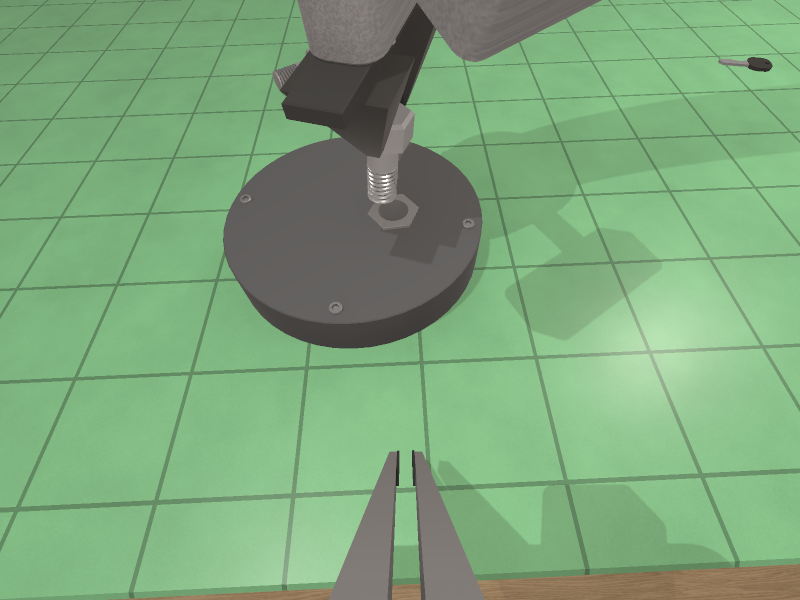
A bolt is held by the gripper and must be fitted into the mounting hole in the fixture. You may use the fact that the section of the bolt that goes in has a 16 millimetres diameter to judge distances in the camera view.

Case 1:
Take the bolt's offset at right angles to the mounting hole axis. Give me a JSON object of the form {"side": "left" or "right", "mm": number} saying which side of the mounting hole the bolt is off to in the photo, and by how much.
{"side": "left", "mm": 6}
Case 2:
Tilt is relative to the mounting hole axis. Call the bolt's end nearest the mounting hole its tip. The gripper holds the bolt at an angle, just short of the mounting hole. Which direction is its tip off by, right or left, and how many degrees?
Left, 5 degrees
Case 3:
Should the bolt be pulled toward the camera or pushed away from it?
pulled
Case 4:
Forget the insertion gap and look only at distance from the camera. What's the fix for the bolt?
Move it toward the camera.
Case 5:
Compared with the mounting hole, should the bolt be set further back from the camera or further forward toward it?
Further forward
